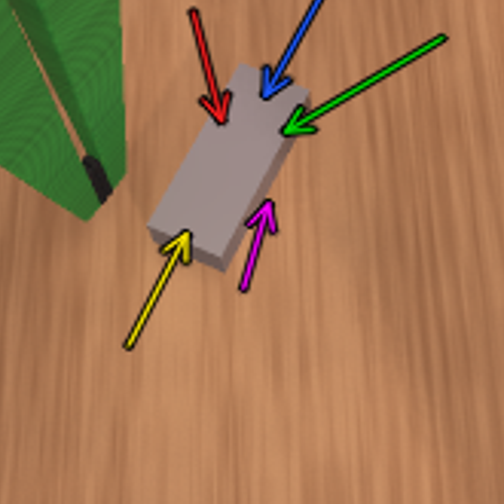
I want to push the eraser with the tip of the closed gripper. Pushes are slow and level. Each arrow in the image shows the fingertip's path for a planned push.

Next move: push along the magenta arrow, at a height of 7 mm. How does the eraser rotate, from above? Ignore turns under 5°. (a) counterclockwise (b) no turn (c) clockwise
b
